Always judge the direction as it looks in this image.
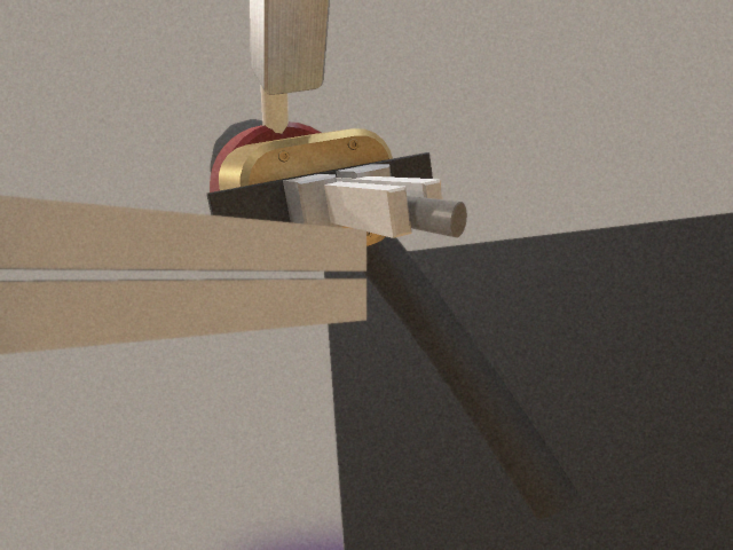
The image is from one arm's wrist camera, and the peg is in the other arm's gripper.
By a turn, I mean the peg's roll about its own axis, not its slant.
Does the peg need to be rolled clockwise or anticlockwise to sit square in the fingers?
anticlockwise
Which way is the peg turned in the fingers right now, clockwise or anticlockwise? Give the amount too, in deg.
clockwise, 16°
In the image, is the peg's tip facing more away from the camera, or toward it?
toward
